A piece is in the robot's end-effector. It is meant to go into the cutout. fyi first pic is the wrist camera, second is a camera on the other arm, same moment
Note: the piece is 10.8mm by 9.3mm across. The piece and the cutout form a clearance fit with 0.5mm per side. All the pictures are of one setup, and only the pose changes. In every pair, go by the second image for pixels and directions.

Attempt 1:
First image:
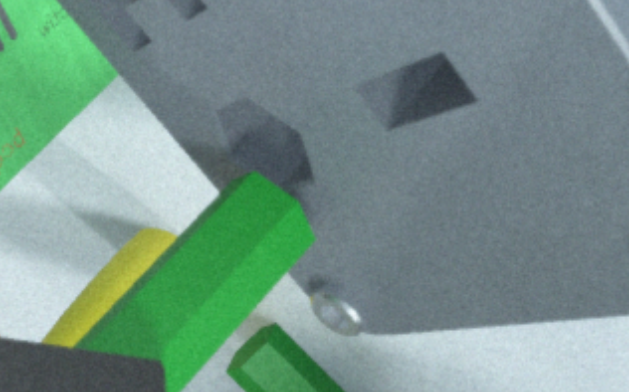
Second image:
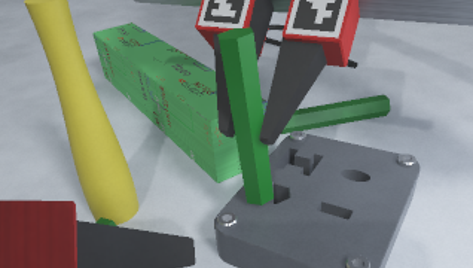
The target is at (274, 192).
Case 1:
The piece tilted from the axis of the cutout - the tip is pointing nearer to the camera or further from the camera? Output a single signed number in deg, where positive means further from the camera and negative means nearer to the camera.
-3

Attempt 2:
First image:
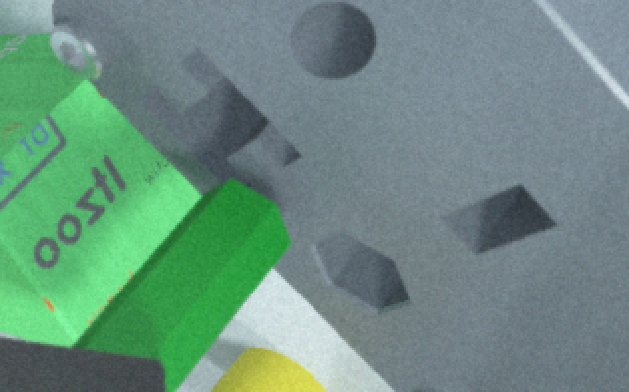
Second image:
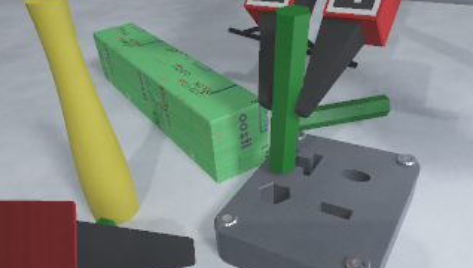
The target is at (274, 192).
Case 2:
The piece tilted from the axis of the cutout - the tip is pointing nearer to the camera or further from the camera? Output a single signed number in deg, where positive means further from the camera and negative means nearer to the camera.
1
